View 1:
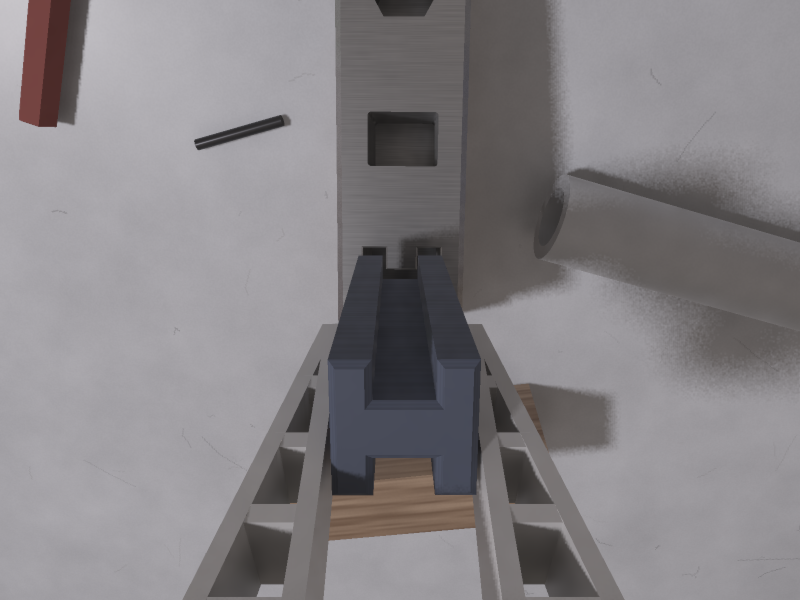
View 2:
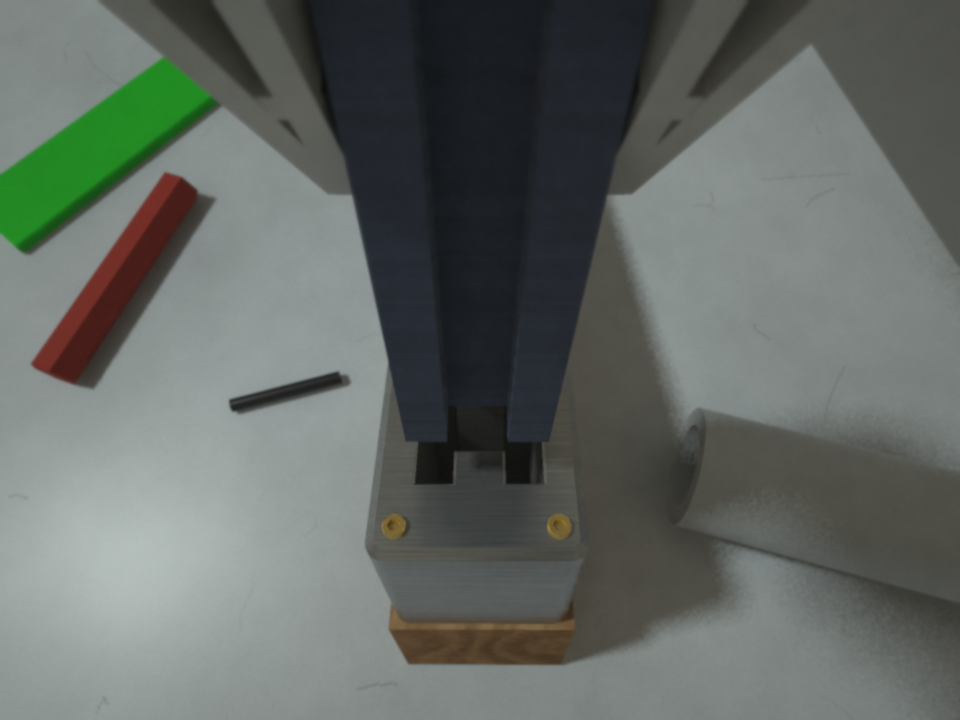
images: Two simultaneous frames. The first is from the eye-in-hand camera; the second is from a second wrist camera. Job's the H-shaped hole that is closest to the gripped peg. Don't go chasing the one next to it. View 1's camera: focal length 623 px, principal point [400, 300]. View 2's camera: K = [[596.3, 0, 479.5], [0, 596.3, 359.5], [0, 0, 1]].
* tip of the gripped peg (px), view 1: [400, 294]
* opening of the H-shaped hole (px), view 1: [401, 286]
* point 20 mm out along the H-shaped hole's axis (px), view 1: [399, 297]
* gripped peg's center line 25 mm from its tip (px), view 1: [400, 318]
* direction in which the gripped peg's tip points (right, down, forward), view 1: [-0.01, -0.26, 0.97]
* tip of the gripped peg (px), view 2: [477, 384]
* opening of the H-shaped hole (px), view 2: [479, 426]
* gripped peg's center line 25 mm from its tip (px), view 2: [478, 296]
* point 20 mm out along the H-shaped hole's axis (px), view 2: [477, 367]
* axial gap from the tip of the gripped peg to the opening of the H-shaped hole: 15.0 mm
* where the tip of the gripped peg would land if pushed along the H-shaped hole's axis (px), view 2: [479, 427]
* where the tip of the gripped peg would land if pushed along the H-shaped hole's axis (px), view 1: [401, 286]

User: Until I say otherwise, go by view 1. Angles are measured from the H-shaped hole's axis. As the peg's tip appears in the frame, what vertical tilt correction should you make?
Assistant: Tip tilted down

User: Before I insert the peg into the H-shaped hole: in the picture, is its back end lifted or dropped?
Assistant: Dropped

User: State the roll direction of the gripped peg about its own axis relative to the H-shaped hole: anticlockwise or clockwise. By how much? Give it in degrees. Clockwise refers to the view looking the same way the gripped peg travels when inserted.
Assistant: 0°

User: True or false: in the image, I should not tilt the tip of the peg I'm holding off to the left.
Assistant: True

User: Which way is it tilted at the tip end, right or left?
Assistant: left
